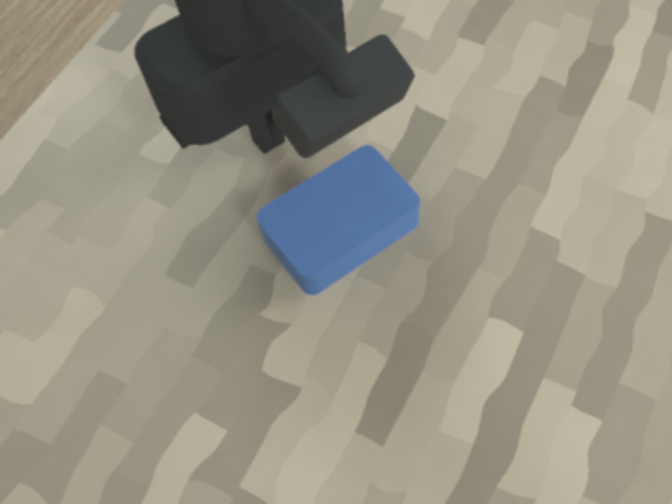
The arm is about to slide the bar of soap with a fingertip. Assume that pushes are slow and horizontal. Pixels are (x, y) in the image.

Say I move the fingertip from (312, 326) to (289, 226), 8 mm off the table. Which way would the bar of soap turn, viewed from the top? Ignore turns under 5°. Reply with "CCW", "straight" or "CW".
CW
